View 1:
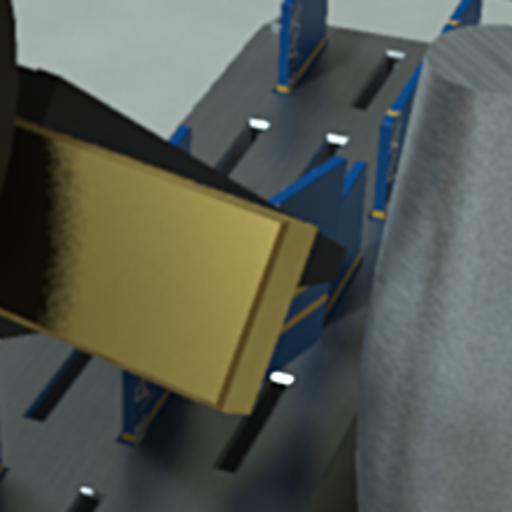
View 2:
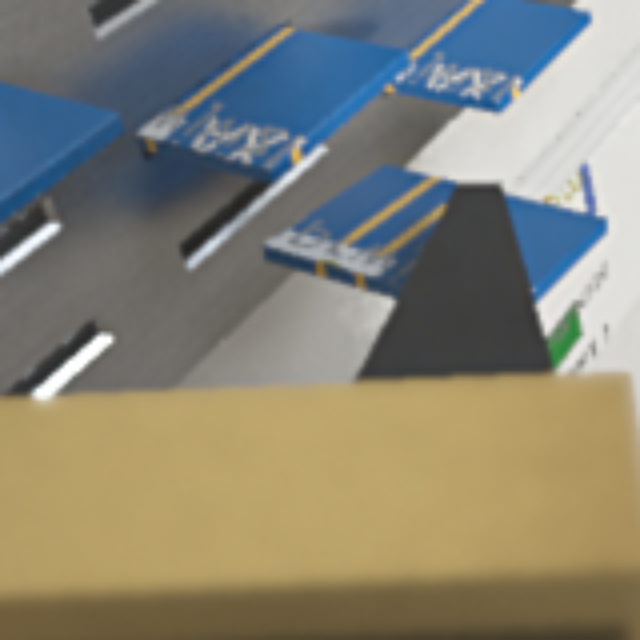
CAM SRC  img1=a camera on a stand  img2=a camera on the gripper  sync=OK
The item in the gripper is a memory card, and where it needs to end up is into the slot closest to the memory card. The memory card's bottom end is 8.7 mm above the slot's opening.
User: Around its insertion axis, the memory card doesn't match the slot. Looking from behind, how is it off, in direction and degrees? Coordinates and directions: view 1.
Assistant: Clockwise by 13°
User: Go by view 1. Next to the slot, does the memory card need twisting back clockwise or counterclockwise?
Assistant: counterclockwise
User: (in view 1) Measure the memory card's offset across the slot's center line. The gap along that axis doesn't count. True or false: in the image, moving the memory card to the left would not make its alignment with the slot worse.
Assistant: True
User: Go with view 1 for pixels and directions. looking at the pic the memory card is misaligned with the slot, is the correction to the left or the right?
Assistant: to the left
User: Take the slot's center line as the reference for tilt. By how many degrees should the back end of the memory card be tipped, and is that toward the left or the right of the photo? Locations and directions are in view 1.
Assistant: 4°, toward the left.
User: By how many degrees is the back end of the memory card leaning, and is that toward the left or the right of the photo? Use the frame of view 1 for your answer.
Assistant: 4°, toward the right.
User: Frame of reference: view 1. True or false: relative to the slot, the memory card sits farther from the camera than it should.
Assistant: True
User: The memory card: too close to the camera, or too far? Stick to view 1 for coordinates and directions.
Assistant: Too far
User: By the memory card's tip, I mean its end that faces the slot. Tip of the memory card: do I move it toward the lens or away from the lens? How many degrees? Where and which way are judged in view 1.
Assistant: Away from the lens, 3°
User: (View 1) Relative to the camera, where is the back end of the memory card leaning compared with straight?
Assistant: Away from the camera
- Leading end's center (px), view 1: (272, 370)
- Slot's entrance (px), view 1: (253, 421)
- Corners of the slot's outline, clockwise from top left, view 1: (273, 375), (288, 379), (233, 470), (217, 466)
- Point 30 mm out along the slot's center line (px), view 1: (260, 258)
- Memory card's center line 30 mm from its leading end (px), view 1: (296, 197)
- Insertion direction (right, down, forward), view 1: [0.03, 0.80, 0.60]
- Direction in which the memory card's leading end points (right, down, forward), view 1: [-0.05, 0.82, 0.57]
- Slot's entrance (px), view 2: (257, 193)
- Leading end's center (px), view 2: (326, 209)
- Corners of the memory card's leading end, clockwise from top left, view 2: (261, 243), (383, 163), (384, 178), (262, 260)
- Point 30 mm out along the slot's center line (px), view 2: (454, 249)
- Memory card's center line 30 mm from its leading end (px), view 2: (546, 267)
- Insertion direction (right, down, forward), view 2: [-0.83, -0.14, 0.54]
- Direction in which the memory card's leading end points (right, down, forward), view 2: [-0.87, -0.15, 0.46]
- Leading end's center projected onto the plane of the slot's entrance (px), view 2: (274, 194)
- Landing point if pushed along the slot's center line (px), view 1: (270, 415)
